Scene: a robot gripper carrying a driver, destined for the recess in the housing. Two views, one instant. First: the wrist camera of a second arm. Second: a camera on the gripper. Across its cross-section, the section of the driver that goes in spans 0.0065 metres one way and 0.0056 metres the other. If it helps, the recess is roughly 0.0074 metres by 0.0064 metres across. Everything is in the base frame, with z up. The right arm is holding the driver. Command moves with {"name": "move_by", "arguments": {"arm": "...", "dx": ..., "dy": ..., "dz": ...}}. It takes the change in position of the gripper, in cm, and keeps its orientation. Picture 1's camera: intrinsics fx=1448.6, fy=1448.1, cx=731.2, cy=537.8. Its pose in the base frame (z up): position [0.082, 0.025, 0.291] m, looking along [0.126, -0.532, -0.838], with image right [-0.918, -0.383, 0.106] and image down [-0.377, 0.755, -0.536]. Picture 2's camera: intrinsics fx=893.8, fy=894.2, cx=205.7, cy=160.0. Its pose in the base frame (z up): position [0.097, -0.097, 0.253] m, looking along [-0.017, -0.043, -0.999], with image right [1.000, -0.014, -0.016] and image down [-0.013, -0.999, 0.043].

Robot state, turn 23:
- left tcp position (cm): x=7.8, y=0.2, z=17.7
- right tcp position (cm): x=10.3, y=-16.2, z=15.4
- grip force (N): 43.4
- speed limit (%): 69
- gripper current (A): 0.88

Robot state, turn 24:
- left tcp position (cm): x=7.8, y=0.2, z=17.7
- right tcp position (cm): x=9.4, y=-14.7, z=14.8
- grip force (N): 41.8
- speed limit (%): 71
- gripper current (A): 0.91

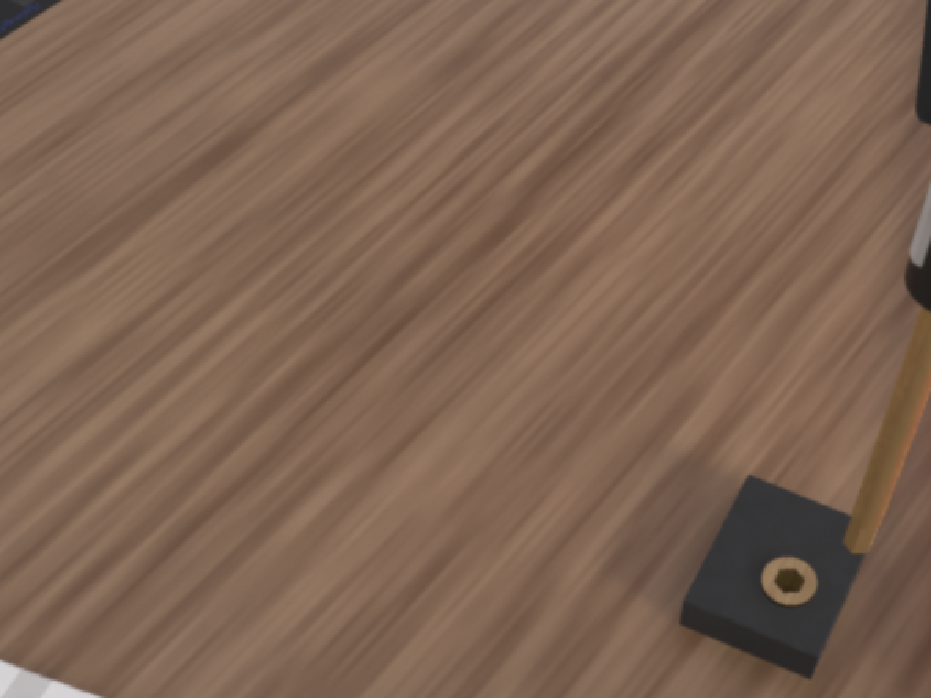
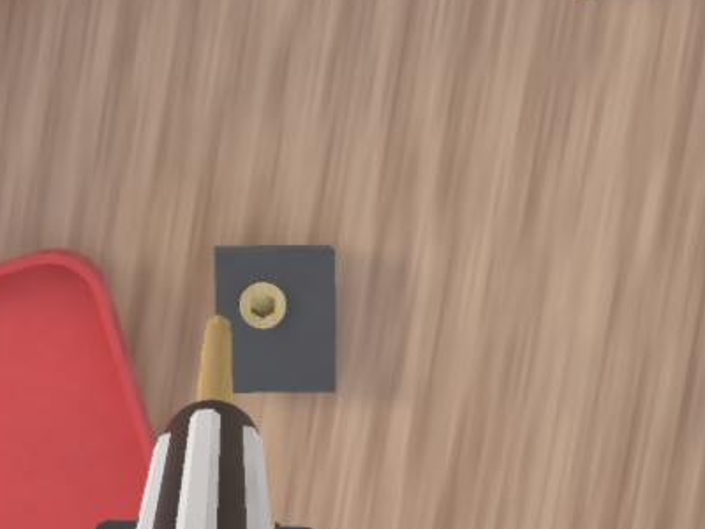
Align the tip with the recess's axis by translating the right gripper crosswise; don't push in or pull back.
{"name": "move_by", "arguments": {"arm": "right", "dx": 1.2, "dy": 0.0, "dz": 0.0}}
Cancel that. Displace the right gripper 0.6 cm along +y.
{"name": "move_by", "arguments": {"arm": "right", "dx": 0.0, "dy": 0.6, "dz": 0.0}}
